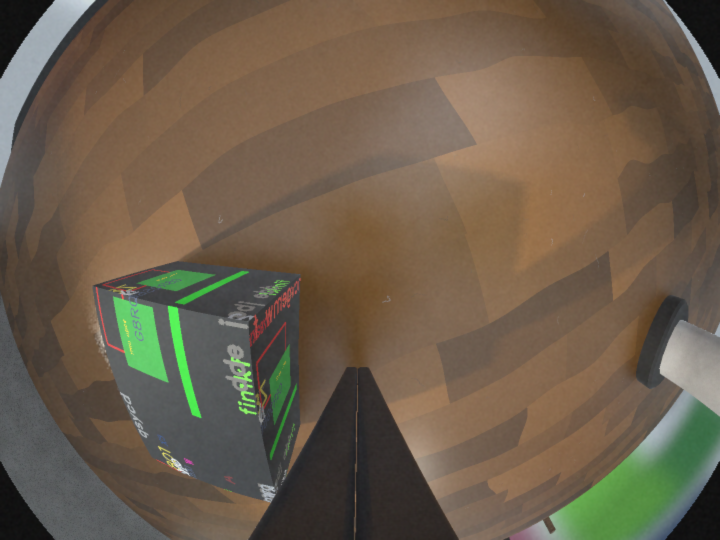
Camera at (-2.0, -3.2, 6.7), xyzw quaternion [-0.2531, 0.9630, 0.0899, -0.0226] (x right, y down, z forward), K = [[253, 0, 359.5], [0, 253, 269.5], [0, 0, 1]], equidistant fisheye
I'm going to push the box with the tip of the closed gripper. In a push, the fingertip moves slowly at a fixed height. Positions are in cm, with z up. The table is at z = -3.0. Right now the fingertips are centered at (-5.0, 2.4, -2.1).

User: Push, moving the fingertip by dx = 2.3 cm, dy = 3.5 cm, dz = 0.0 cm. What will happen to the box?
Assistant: It slides, and turns clockwise by about 20° (seen from above).
